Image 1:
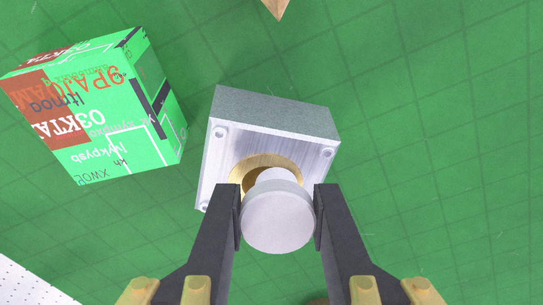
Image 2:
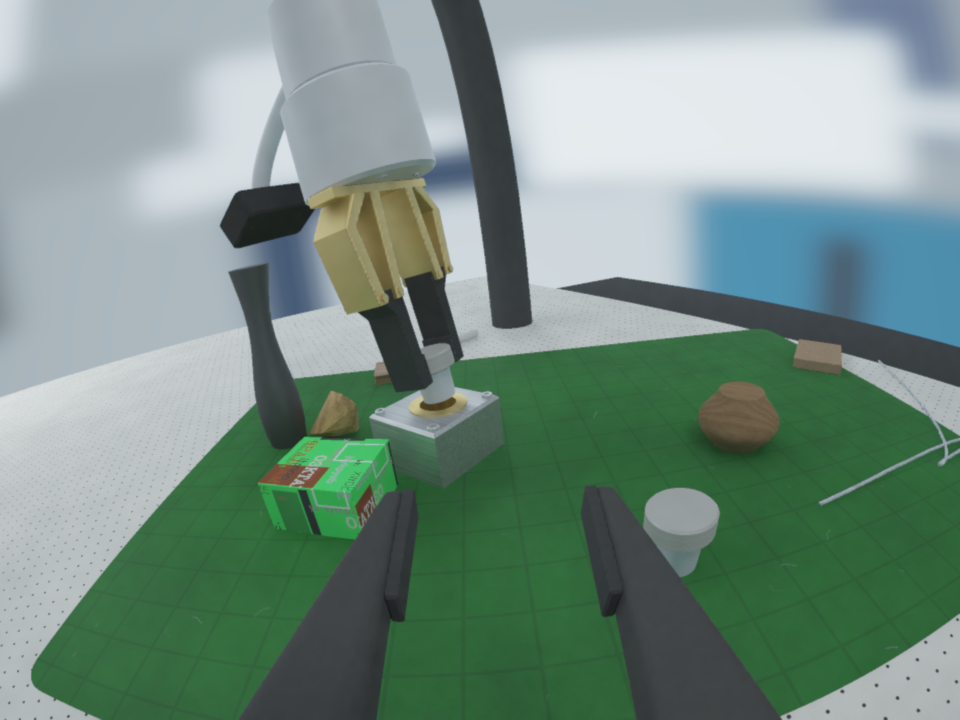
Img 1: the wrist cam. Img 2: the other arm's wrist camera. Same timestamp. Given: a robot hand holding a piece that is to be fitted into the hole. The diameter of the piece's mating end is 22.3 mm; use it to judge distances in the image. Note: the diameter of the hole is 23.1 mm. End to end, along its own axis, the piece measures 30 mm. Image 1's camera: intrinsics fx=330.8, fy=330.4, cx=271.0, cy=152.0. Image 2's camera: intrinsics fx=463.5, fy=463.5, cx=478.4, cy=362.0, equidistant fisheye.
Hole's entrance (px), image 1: [265, 184]
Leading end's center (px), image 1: [276, 185]
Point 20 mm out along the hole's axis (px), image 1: [266, 215]
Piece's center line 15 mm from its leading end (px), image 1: [276, 204]
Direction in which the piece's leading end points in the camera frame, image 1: [0.00, -0.44, 0.90]
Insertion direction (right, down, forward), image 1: [-0.04, -0.59, 0.81]
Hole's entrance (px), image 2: [437, 402]
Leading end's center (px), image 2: [439, 396]
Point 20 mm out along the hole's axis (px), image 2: [433, 372]
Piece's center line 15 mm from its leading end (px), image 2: [432, 374]
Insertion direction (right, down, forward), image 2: [0.11, 0.94, 0.32]
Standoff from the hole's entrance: 2.0 mm
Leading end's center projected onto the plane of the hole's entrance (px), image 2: [440, 399]
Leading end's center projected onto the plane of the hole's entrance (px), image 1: [276, 183]
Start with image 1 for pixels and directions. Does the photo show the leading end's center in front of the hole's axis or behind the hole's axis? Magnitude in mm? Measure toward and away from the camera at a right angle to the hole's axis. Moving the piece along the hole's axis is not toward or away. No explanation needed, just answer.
0.7 mm in front
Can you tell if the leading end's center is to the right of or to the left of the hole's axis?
Right
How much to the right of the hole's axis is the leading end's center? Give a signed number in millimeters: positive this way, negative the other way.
5.2
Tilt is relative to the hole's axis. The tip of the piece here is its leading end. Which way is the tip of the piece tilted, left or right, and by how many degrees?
Right, 1.8 degrees
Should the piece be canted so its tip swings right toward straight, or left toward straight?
Left
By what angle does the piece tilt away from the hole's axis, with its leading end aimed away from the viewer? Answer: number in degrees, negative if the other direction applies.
10.2
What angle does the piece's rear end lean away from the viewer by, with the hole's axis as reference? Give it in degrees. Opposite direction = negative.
-10.2
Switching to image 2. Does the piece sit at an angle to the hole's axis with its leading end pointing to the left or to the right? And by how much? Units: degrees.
9.7° right
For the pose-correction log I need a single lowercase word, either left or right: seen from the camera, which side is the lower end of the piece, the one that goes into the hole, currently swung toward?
right
